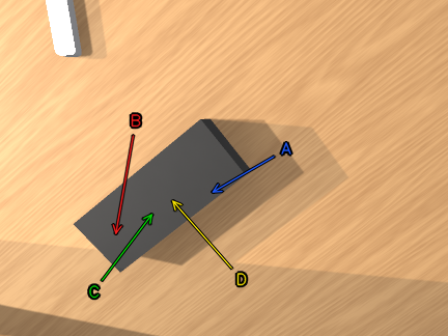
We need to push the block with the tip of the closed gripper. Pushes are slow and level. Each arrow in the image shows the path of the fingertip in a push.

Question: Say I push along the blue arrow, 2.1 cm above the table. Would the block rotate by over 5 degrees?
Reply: Yes.

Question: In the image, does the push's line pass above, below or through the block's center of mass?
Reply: Below it

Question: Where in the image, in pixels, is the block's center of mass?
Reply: [165, 194]

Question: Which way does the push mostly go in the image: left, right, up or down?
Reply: left

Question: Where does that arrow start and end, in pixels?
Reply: From [273, 156] to [213, 191]
